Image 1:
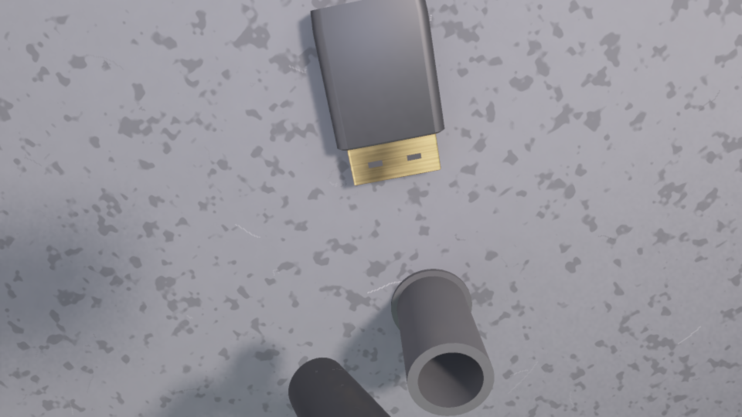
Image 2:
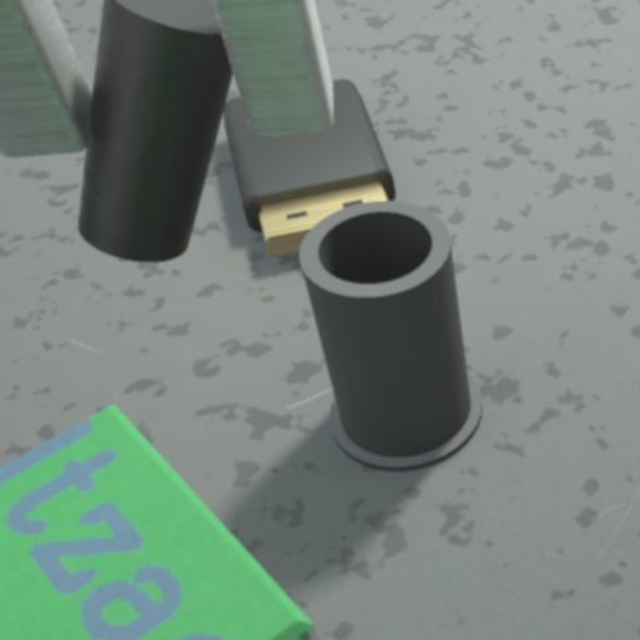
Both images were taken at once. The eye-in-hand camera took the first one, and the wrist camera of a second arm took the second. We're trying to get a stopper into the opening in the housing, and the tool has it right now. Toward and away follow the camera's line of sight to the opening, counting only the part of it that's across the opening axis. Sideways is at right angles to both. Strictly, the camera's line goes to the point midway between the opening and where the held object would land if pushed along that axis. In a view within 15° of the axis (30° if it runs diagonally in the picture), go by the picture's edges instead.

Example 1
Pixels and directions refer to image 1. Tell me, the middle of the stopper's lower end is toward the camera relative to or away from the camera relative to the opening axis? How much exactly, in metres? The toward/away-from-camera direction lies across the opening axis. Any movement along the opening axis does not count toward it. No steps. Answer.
0.0055 m toward
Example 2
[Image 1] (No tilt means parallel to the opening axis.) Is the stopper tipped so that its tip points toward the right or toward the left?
Its tip points toward the left.
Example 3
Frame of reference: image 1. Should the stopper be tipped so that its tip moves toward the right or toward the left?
Its tip should move toward the right.
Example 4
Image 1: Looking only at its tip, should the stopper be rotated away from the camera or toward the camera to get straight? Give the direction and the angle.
Toward the camera, 8°
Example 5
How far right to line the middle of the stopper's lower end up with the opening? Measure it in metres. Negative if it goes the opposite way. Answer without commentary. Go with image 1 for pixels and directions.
+0.0356
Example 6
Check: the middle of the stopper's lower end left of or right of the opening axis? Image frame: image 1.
Left
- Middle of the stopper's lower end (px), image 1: [317, 386]
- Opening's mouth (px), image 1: [450, 380]
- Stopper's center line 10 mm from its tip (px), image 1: [330, 405]
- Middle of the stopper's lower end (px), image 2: [134, 233]
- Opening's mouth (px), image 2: [375, 246]
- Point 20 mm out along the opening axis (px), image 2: [355, 142]
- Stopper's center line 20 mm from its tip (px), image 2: [155, 118]
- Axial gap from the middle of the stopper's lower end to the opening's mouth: 0.0051 m
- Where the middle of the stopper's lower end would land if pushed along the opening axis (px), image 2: [144, 259]
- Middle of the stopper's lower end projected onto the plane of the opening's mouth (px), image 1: [319, 373]
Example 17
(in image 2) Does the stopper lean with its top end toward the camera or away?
away
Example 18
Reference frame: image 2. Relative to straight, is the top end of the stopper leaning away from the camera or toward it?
It leans 4 degrees away from the camera.
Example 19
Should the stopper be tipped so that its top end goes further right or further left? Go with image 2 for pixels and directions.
left
